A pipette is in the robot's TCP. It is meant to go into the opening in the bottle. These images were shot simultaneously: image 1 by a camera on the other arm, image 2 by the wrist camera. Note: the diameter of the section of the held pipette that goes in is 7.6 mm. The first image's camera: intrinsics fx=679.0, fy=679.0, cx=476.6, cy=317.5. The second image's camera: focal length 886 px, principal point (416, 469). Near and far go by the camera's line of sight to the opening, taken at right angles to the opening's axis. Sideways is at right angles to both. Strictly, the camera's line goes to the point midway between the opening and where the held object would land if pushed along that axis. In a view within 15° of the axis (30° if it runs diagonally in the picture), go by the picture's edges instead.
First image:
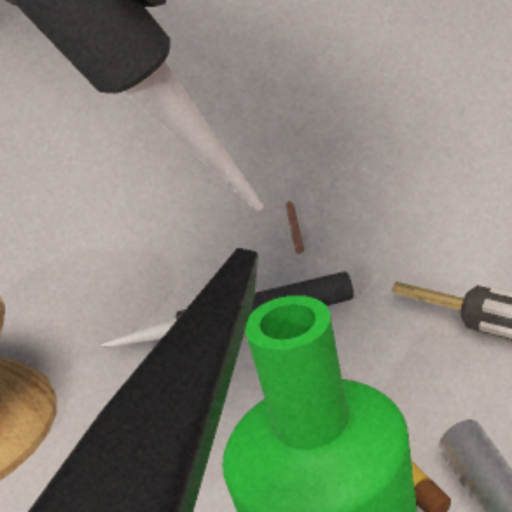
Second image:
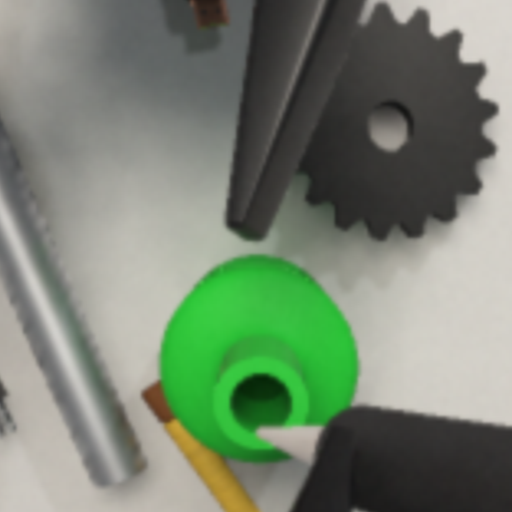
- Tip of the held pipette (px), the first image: (260, 208)
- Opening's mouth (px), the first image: (287, 321)
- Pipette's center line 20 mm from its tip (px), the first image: (180, 117)
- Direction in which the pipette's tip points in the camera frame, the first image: [0.39, 0.58, 0.71]
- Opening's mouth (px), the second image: (261, 403)
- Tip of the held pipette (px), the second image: (261, 432)
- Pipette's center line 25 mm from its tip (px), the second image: (341, 452)
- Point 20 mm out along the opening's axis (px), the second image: (261, 429)
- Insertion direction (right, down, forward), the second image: [-0.17, -0.27, 0.95]
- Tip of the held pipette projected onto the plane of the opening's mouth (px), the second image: (260, 397)
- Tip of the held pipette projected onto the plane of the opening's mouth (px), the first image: (288, 325)
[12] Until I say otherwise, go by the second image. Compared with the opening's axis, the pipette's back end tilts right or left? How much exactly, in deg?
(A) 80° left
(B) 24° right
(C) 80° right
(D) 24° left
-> B
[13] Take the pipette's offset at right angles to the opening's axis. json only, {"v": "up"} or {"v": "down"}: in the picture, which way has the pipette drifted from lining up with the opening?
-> {"v": "up"}
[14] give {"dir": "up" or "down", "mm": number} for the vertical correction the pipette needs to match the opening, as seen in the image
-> {"dir": "down", "mm": 1.2}
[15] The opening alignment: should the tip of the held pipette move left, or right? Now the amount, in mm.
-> 0.0 mm
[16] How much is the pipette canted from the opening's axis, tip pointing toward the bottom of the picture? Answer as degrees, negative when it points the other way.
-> 6
